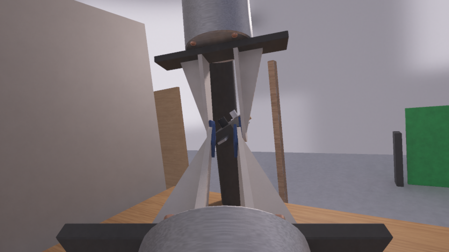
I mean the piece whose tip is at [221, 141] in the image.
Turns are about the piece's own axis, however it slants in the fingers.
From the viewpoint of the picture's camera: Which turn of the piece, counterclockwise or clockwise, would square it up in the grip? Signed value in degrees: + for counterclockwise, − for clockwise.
-26
